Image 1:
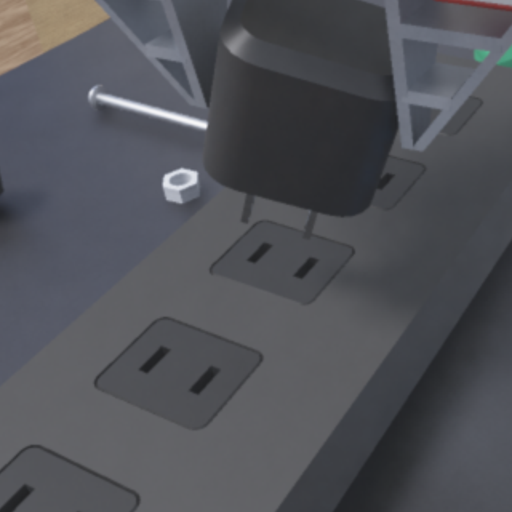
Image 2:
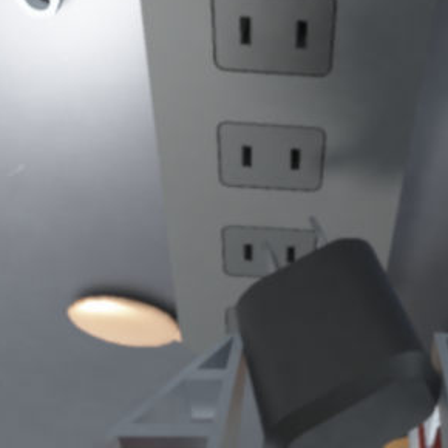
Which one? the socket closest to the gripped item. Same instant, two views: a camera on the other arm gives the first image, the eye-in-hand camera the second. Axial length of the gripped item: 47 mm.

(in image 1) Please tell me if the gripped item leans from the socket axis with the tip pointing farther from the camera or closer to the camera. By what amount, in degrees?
farther, 12°
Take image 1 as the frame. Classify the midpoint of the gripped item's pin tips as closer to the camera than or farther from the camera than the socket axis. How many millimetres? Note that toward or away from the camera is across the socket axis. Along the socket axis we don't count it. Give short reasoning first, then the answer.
Image 1: tip at (277, 221), socket at (282, 260)
Image 2: tip at (291, 235), socket at (271, 158)
Let g be the gap along the axis, d the offset away from image 1's camera, and s the offset to the right in image 1
s ≈ 0.3 mm
In image 1 it looks 7.9 mm out along the axis: 0.77 g + 0.63 d = 7.9
In image 2 it looks 17.8 mm out along the axis: 0.66 g - 0.53 d - 0.54 s = 17.8
Solving: g = 18.8 mm, d = -10.5 mm
Answer: closer, 10.5 mm
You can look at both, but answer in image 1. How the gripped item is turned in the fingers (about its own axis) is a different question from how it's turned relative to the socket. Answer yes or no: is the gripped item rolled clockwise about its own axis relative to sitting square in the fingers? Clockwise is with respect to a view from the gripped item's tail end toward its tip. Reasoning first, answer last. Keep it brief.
Across its tip, its midline runs from (243, 212) to (311, 230)
Square in the fingers, that would run from (247, 205) to (308, 237)
So it's rolled about 19° counterclockwise
Answer: no
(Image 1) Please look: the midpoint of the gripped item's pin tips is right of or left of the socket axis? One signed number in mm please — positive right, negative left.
+0.3
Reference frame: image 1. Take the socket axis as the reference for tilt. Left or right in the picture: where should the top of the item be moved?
Left
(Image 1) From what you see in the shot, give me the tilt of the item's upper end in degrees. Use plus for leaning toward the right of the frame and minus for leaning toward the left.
16°
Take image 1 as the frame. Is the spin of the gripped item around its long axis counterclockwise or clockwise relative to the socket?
counterclockwise
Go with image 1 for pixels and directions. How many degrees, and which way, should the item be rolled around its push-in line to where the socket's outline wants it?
24° clockwise.
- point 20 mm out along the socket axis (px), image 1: (270, 188)
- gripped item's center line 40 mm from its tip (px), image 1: (318, 61)
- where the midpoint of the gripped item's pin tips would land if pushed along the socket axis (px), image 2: (296, 181)
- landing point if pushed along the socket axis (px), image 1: (289, 290)
